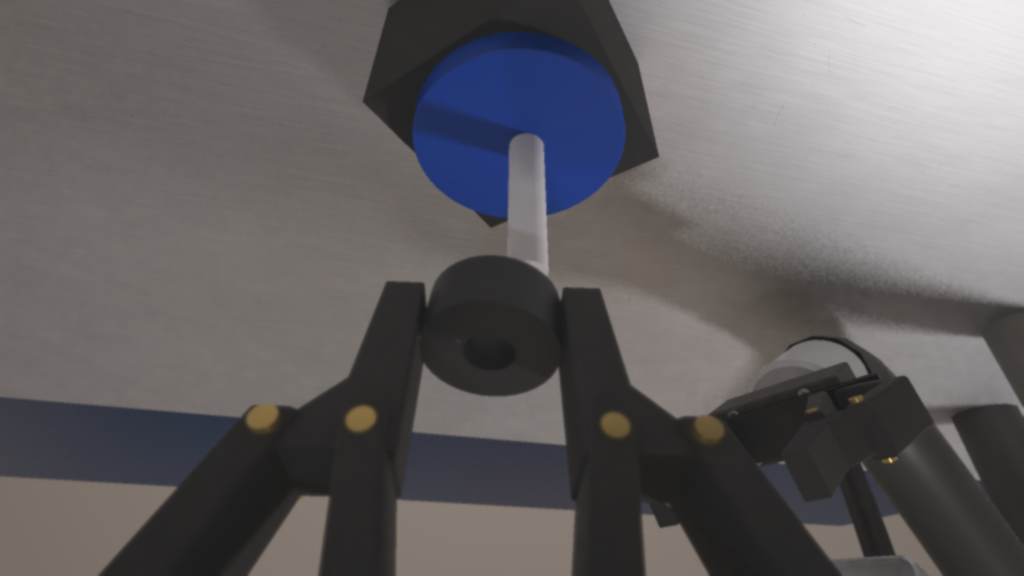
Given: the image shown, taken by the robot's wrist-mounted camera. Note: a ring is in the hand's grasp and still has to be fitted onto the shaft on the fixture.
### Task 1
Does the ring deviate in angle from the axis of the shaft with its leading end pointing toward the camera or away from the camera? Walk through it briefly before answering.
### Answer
Leading end at [495, 305]
10 mm back along its center line: [491, 338]
If it were straight, that would be at [494, 344]
The difference has a component of 5.5 px toward the camera
At about 2.21 px/mm, that's 5.5 / 2.21 = 2.5 mm
Its tail end leans asin(2.5 / 10) = 14° that way, so its leading end points away from the camera
So: Away
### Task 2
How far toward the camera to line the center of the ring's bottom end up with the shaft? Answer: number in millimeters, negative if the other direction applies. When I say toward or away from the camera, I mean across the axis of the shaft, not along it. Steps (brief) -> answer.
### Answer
Leading end at [495, 305], shaft at [527, 273]
Gap along the axis ≈ 14.8 mm
Pushed straight on, it lands at [497, 253]
Its miss has a component of 18.9 px toward the camera
Scale that way ≈ 2.4 px/mm
Offset = 18.9 / 2.4 = 7.9 mm
So: -7.9
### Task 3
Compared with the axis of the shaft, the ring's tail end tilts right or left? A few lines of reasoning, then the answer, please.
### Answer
Leading end at [495, 305]
10 mm back along its center line: [491, 338]
If it were straight, that would be at [494, 344]
The difference has a component of 2.8 px left
At about 4.68 px/mm, that's 2.8 / 4.68 = 0.6 mm
Its tail end leans asin(0.6 / 10) = 3° that way, so its leading end points right
So: Left
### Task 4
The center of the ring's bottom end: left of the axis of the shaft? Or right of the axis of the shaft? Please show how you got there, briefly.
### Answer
Leading end at [495, 305], shaft at [527, 273]
Gap along the axis ≈ 14.8 mm
Pushed straight on, it lands at [497, 253]
Its miss has a component of 30.8 px left
Scale that way ≈ 4.02 px/mm
Offset = 30.8 / 4.02 = 7.7 mm
So: Left
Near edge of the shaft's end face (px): [528, 260]
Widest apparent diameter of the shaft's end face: 41 px
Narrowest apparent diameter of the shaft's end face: 24 px
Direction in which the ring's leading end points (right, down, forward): [0.07, -0.66, 0.75]
